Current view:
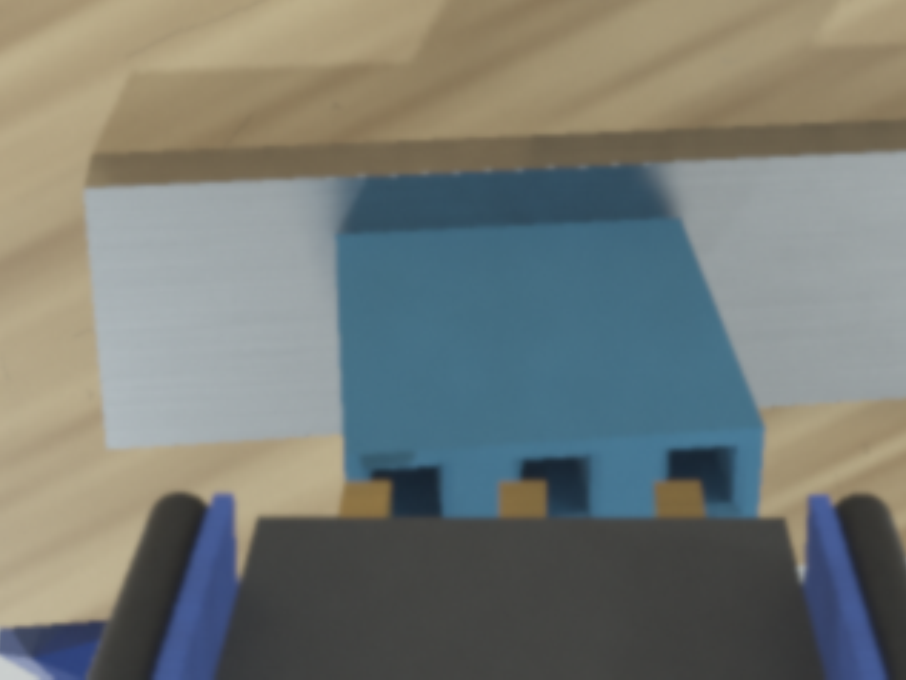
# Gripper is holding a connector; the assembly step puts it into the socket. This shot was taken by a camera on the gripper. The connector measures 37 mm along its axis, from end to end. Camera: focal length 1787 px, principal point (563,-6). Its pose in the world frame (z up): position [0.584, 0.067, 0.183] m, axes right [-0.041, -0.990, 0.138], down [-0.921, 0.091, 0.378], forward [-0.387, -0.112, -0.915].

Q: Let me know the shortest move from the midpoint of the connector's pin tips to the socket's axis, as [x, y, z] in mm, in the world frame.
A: [-2.4, -3.1, 0.0]

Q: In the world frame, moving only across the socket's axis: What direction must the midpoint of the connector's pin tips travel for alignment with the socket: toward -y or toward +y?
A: -y

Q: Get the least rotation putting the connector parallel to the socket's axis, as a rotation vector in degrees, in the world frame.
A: [7, -8, 0]

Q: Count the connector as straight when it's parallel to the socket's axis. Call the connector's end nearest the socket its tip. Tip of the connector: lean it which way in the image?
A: Left

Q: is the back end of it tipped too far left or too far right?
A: left

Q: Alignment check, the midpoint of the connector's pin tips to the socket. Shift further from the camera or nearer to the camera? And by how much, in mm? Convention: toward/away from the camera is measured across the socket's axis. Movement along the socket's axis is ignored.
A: further, 2.8 mm

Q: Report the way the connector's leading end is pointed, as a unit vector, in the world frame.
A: [-0.14, -0.11, -0.98]

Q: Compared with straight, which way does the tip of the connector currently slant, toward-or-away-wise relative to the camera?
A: Away from the camera

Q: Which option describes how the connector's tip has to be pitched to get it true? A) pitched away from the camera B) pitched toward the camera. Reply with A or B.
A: B

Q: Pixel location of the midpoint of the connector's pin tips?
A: (522,501)

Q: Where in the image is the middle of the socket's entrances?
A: (556,491)

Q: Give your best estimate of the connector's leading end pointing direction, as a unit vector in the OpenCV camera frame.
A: [-0.02, -0.26, 0.97]

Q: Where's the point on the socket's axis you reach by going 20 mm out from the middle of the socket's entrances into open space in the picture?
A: (595,671)

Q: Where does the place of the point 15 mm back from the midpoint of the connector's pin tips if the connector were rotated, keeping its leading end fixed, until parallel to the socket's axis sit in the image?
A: (547,638)

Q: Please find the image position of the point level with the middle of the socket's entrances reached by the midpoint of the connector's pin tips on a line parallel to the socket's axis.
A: (516,471)
